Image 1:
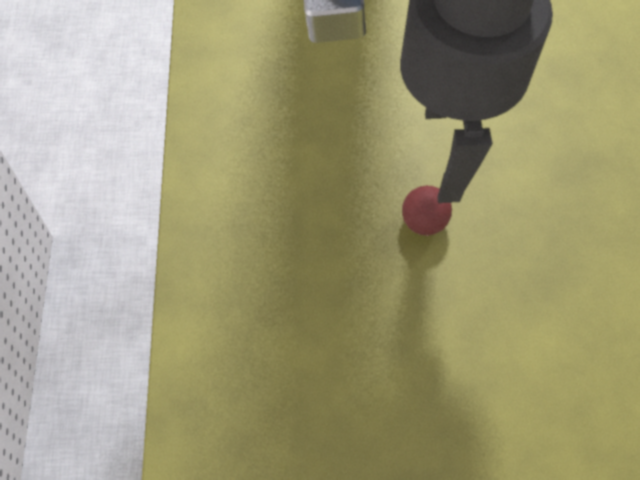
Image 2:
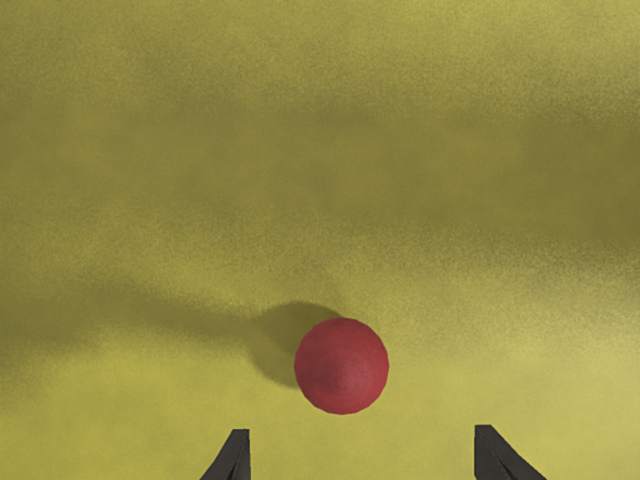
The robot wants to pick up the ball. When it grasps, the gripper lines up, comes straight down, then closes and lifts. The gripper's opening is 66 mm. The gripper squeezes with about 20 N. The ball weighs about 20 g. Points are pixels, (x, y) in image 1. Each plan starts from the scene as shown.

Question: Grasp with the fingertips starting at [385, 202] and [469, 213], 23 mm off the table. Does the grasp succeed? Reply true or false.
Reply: true

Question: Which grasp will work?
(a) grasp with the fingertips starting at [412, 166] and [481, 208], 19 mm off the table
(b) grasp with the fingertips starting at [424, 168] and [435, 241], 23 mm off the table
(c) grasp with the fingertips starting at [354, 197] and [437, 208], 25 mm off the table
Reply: (b)
